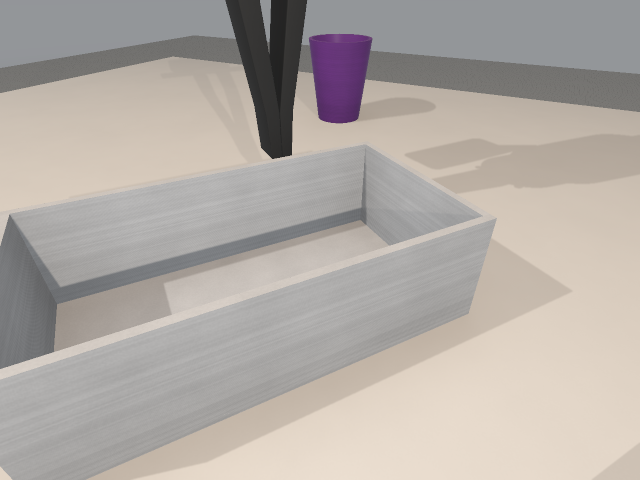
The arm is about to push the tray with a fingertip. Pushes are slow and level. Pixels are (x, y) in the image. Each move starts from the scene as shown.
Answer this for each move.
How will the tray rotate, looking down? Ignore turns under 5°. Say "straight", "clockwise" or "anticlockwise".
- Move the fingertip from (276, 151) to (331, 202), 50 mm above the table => clockwise
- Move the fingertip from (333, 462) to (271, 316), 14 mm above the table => straight
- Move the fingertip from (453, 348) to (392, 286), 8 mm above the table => anticlockwise
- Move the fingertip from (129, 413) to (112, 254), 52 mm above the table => clockwise
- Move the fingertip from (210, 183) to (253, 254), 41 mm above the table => straight
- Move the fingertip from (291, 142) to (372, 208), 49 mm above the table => clockwise
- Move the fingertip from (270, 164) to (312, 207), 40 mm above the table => clockwise
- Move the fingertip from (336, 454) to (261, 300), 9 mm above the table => straight
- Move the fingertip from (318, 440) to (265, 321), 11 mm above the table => straight
